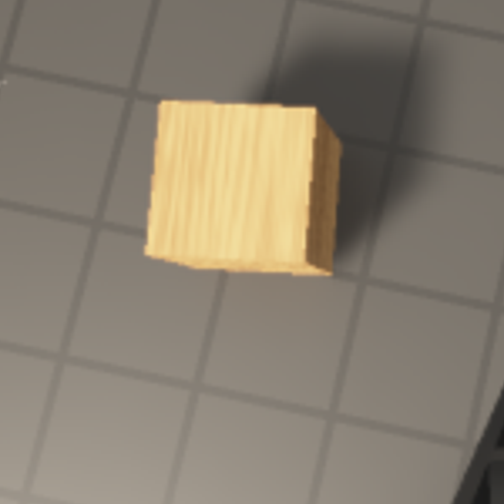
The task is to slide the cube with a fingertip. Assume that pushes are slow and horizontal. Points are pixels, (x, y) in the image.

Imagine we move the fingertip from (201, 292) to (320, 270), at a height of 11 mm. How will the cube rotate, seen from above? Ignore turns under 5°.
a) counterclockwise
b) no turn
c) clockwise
a

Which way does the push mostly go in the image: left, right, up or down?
right
